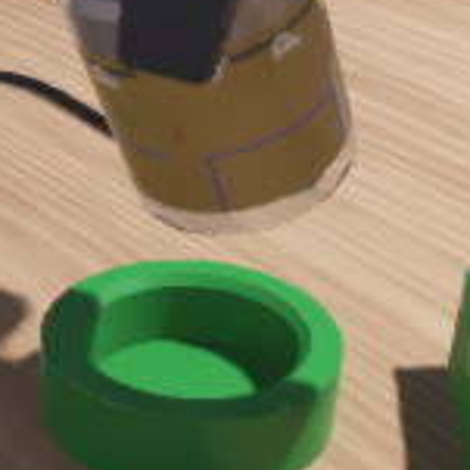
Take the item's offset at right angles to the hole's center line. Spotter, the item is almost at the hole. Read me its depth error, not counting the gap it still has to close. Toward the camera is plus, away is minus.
+3 mm
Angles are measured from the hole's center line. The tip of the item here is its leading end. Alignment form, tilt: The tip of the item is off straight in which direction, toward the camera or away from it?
The tip is off straight by 18° away from the camera.
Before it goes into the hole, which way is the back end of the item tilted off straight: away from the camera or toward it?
The back end is tilted 18° toward the camera.
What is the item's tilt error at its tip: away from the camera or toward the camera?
The tip is off by 18° away from the camera.
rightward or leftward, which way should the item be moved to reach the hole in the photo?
leftward
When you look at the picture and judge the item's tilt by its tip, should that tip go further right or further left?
The tip should go further left.
